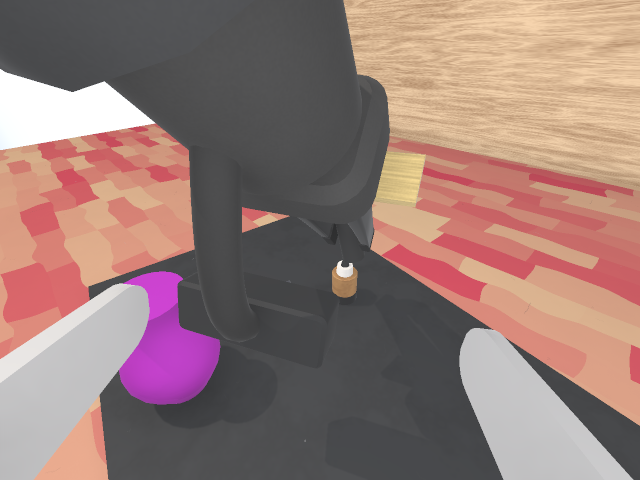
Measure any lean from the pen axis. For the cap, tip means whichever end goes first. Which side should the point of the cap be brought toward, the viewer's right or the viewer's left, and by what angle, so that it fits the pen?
The viewer's left, 11°
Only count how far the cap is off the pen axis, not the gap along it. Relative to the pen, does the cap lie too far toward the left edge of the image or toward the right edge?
It lies too far toward the right edge.
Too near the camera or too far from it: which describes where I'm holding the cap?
Too near the camera.
